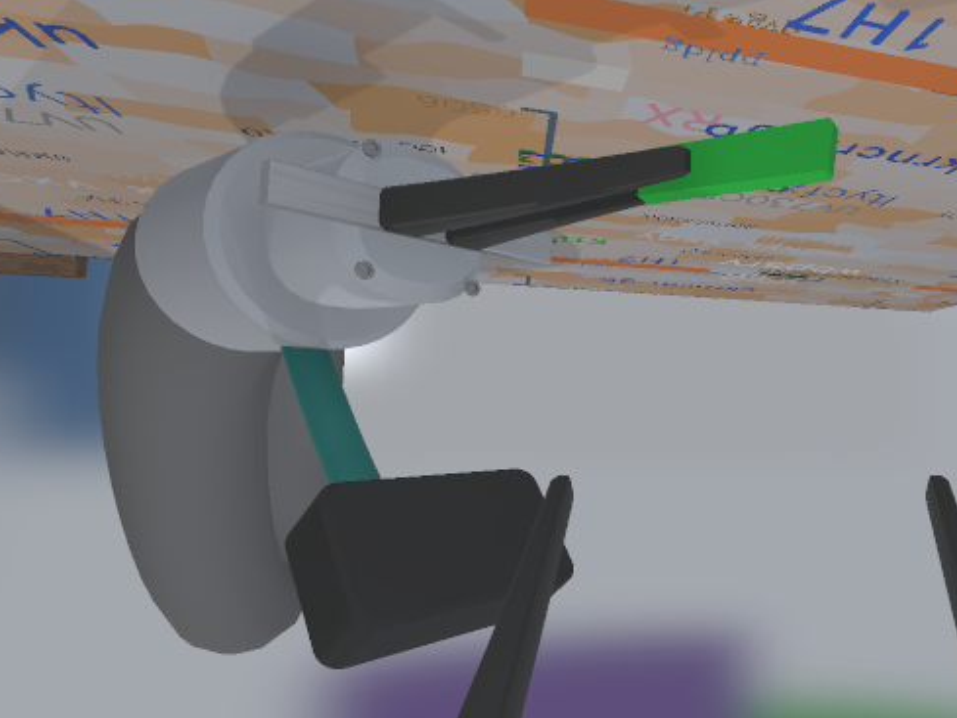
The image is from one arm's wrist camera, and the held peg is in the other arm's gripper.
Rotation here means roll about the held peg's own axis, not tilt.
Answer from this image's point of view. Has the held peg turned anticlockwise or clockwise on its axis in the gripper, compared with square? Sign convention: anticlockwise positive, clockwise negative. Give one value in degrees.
-12
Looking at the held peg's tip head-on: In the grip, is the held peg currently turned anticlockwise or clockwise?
clockwise
